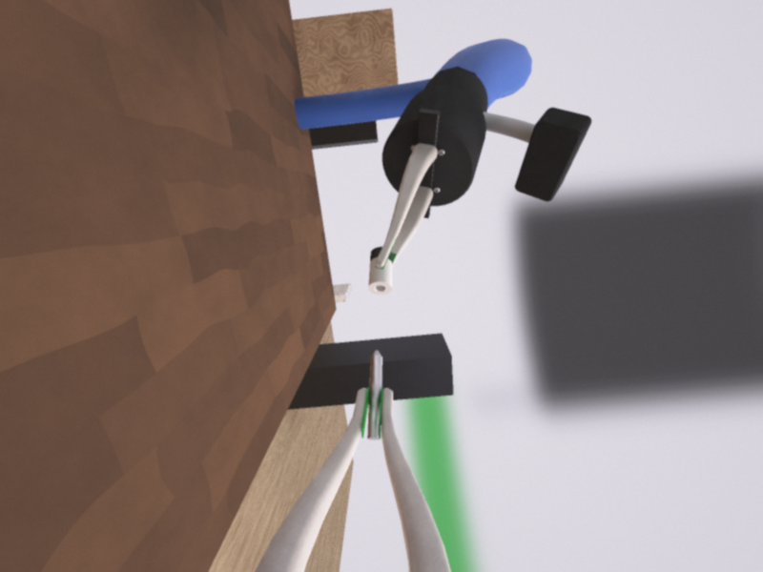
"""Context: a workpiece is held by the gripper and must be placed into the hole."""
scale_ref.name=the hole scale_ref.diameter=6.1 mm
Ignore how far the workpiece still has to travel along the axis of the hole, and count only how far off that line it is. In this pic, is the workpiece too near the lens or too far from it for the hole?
Too near
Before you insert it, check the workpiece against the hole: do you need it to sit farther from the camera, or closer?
Farther
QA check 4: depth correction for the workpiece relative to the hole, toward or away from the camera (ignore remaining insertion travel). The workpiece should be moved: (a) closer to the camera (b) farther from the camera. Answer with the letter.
b
